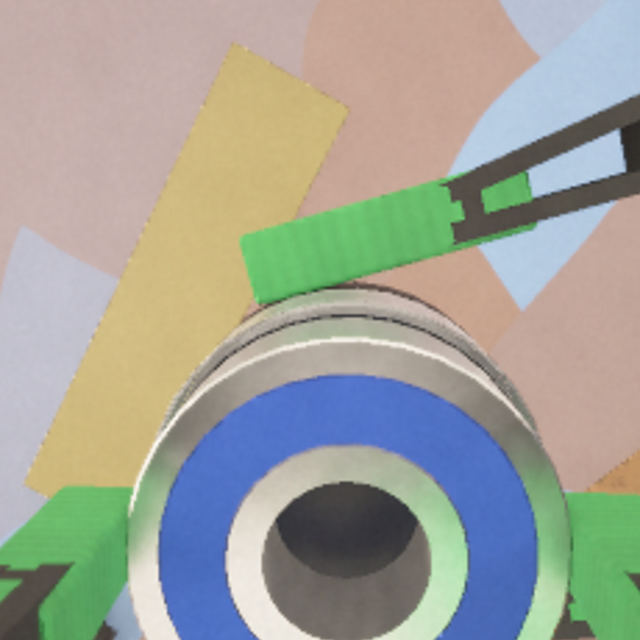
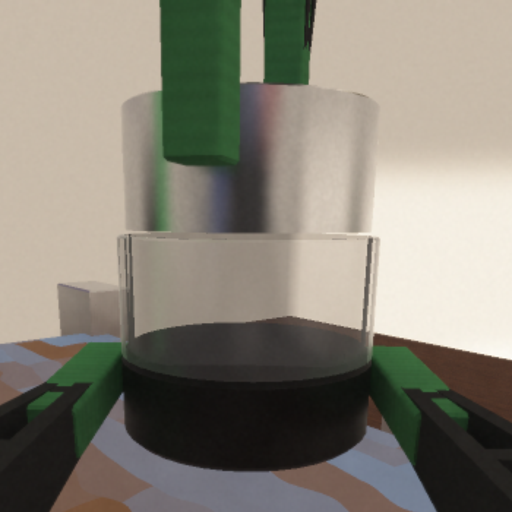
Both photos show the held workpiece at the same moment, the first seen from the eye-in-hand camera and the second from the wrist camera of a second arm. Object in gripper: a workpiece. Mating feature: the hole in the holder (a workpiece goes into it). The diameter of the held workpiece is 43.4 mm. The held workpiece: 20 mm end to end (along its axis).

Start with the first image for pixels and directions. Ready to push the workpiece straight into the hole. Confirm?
Yes. It's lined up and straight, so guide it straight in.
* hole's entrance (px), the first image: (346, 508)
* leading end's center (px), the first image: (346, 510)
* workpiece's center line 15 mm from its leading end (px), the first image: (346, 549)
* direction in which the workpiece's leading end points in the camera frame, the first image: [0.05, -0.29, 0.96]
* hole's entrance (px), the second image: (247, 235)
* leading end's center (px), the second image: (248, 230)
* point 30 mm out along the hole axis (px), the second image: (250, 50)
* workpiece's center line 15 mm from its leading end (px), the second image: (249, 141)
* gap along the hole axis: 0.9 mm
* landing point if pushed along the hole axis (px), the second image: (248, 235)
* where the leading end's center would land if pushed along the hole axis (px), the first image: (346, 508)
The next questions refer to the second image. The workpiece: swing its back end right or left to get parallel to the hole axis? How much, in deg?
0 deg
